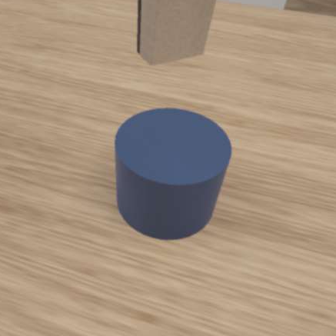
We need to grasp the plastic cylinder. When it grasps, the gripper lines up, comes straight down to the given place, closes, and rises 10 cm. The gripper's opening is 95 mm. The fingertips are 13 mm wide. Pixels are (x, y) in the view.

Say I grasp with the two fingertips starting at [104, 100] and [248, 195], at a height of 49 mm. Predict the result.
The fingers miss it, and close on air.
